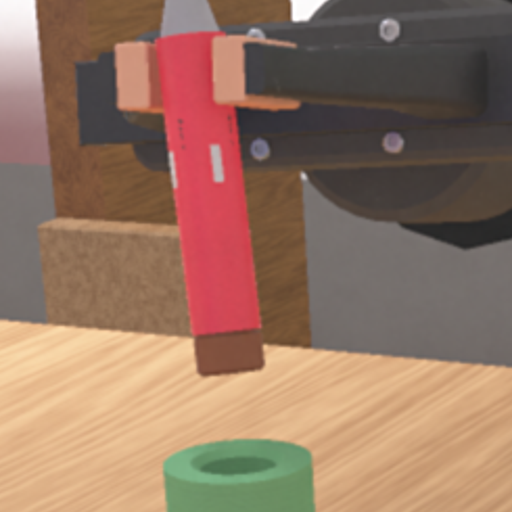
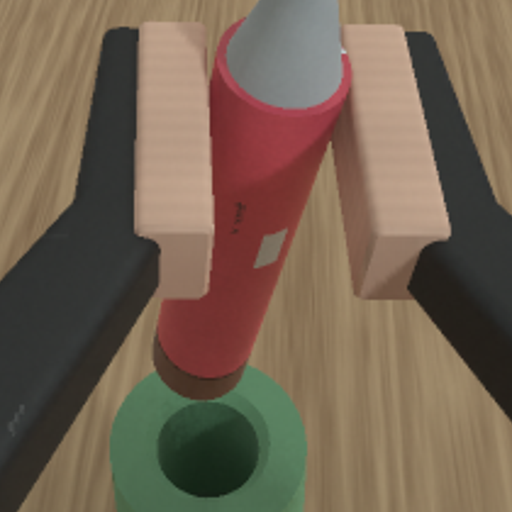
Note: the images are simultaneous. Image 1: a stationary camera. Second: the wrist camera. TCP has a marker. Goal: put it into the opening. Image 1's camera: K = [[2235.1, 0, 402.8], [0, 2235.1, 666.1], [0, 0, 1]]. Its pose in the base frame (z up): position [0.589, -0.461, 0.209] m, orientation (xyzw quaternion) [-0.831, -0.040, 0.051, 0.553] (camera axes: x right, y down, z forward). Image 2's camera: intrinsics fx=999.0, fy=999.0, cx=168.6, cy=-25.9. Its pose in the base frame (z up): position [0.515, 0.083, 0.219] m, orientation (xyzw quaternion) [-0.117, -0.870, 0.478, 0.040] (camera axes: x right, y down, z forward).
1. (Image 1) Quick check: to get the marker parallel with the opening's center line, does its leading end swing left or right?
left

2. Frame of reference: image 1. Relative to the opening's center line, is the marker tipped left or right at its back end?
left

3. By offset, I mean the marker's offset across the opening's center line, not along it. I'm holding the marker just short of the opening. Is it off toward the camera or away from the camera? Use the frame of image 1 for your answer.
It's off toward the camera.

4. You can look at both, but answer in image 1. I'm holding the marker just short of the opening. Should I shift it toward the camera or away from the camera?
I should shift it away from the camera.

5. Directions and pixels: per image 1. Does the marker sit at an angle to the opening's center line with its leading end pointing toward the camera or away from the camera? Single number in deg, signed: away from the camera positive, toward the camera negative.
-14.1

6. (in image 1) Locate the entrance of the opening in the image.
[237, 460]

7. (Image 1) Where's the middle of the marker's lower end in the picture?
[231, 373]

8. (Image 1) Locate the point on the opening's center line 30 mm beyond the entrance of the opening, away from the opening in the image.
[227, 323]

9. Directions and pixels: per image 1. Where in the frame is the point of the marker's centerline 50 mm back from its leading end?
[201, 131]

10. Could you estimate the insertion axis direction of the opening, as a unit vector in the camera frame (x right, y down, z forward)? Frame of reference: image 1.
[0.04, 0.92, 0.38]

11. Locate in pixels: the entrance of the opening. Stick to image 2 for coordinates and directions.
[207, 441]

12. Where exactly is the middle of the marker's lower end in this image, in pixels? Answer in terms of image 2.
[198, 356]

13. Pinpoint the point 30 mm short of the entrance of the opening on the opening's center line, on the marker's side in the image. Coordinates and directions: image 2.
[203, 320]

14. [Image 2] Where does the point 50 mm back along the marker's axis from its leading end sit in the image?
[253, 167]

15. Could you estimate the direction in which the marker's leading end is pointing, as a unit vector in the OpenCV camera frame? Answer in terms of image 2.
[-0.11, 0.71, 0.69]

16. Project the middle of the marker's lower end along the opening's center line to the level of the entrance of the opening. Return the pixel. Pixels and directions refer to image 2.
[201, 432]

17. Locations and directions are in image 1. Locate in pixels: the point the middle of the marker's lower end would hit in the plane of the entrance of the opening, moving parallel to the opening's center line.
[238, 463]

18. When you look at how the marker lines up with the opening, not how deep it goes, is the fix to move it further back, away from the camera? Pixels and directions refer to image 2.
No
